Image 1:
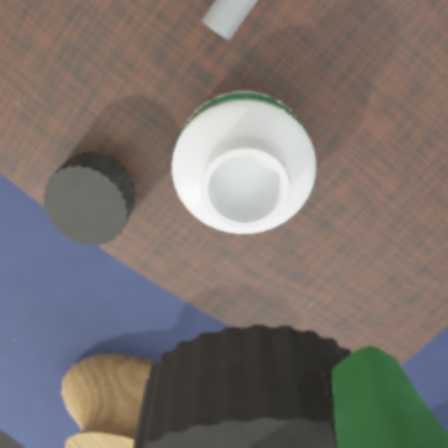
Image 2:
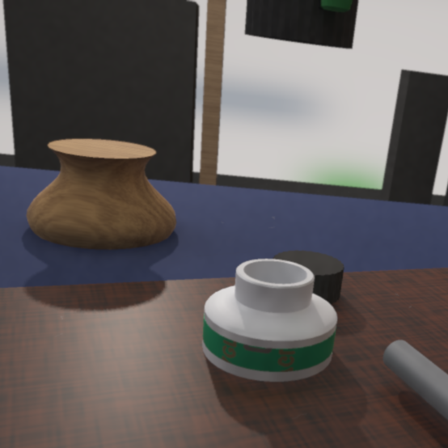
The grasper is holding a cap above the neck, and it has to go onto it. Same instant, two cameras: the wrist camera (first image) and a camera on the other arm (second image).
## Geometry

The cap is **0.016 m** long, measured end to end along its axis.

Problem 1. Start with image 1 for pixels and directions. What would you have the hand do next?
It's lined up and straight, so guide it straight on.
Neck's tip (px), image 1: (245, 190)
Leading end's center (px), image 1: (255, 398)
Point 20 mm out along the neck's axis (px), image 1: (246, 221)
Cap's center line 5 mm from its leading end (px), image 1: (256, 422)
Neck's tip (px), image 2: (275, 271)
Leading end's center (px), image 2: (298, 41)
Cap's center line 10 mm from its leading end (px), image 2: (302, 7)
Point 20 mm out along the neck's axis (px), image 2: (280, 220)
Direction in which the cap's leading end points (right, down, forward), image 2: [-0.12, 0.92, 0.37]
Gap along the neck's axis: 80.3 mm
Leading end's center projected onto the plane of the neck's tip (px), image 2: (275, 271)
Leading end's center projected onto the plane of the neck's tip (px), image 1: (245, 190)
